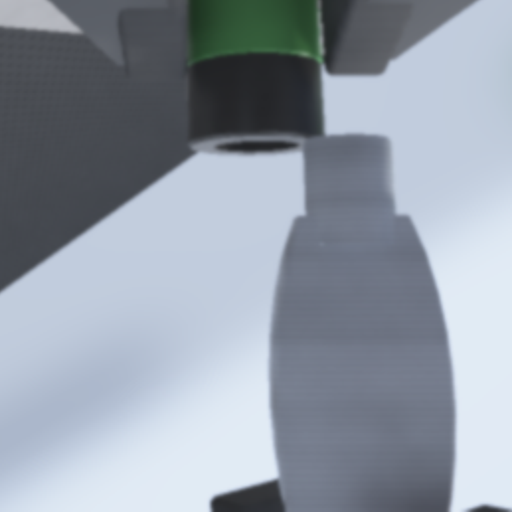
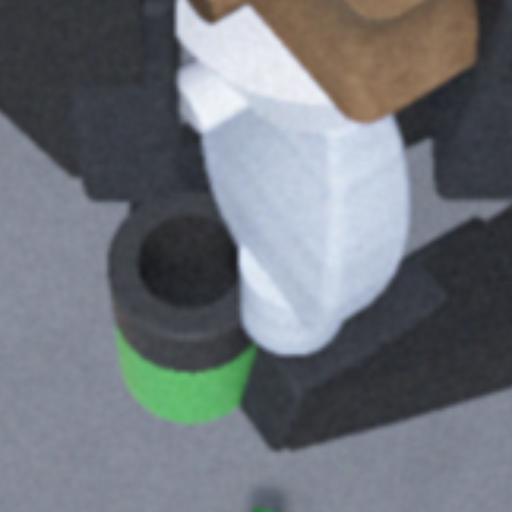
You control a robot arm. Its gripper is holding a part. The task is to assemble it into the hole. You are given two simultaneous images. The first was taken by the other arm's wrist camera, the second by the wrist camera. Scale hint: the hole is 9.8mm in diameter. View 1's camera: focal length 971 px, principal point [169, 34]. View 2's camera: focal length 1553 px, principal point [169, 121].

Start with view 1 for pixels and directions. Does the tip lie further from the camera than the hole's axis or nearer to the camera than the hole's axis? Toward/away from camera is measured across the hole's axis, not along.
nearer
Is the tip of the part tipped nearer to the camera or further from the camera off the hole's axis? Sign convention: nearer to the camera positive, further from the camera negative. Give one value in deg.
1
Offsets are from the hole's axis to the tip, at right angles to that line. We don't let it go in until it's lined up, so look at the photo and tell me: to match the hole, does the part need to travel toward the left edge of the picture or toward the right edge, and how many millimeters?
Toward the left edge, 10 mm
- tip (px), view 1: [346, 140]
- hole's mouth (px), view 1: [256, 146]
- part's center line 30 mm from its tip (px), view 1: [361, 435]
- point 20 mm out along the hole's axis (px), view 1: [263, 329]
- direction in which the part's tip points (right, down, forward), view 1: [0.00, -0.97, 0.25]
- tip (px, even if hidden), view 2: [291, 308]
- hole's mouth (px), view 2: [189, 260]
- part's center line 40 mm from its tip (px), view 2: [309, 85]
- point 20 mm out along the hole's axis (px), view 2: [186, 160]
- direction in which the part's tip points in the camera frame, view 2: [0.04, 0.50, 0.87]
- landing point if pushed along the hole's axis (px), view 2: [291, 309]
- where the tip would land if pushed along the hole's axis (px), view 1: [346, 138]
